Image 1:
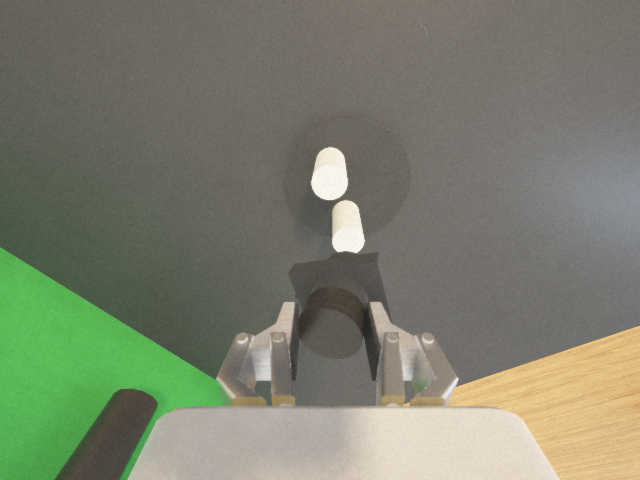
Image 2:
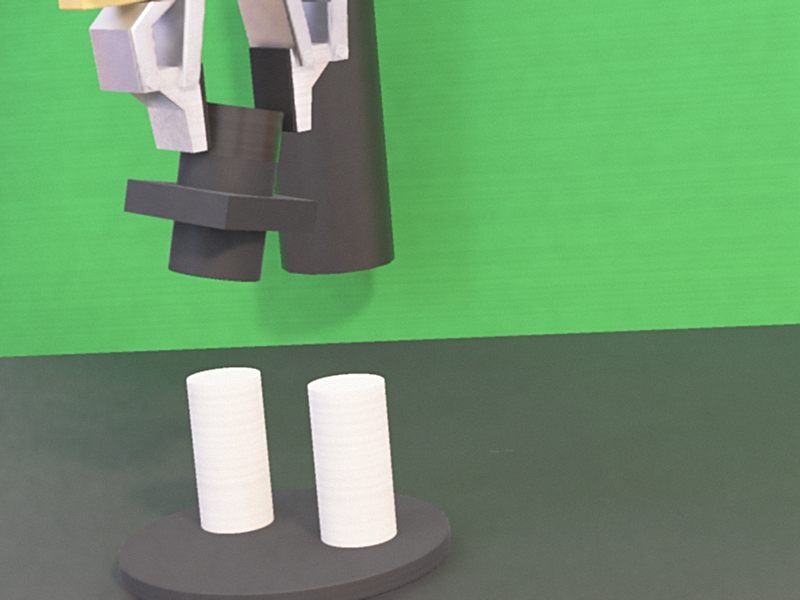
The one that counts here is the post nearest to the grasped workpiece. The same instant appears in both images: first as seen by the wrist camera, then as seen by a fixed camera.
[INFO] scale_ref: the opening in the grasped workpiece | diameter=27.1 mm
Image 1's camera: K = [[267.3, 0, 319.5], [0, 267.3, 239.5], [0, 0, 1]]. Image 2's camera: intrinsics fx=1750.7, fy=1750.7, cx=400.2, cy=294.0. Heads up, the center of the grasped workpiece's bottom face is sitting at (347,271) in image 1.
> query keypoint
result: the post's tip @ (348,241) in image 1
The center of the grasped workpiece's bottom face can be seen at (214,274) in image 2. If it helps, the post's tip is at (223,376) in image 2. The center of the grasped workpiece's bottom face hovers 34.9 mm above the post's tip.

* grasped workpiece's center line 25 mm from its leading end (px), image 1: (341,293)
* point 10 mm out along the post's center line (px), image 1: (348,248)
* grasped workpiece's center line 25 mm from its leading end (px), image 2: (223,202)
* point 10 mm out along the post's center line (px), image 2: (220,347)
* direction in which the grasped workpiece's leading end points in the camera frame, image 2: [-0.13, 0.99, 0.09]
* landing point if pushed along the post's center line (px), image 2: (223,374)
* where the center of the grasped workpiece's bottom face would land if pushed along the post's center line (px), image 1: (345,243)

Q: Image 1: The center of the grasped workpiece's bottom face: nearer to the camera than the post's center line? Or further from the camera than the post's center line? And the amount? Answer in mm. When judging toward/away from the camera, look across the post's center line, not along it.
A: 2 mm further

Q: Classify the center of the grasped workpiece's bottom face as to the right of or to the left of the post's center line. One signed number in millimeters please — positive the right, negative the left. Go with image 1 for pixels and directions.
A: -2

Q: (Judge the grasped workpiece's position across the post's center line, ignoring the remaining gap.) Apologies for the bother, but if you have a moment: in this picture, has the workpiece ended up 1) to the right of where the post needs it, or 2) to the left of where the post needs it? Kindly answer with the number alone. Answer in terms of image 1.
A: 2

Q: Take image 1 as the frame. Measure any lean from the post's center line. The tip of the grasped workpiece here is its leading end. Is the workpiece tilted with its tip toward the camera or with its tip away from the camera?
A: It's tilted 6° with its tip away from the camera.

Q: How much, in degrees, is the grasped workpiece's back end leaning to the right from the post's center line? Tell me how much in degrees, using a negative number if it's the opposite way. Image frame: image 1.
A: -12

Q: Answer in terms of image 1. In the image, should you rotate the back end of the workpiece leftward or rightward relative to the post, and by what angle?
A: Rightward, 12°

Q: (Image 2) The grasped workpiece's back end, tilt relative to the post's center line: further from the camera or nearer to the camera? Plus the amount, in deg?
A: 3° further

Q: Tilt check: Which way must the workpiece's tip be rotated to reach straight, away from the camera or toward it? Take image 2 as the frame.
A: The tip must be rotated 3° away from the camera.
